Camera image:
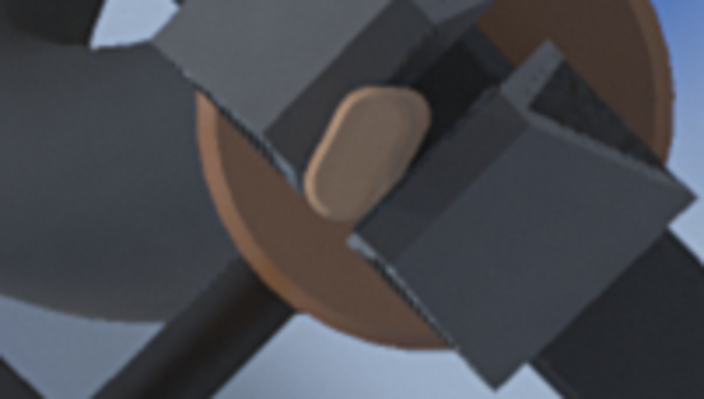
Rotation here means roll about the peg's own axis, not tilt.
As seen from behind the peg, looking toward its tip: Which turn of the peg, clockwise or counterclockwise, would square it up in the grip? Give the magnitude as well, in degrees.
counterclockwise, 17°
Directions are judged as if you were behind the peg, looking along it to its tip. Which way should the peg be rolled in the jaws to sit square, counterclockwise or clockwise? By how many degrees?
counterclockwise, 17°
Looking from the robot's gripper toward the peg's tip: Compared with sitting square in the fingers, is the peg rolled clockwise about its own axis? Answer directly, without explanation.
yes
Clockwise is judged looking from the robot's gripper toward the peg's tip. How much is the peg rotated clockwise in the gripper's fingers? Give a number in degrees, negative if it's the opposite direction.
17
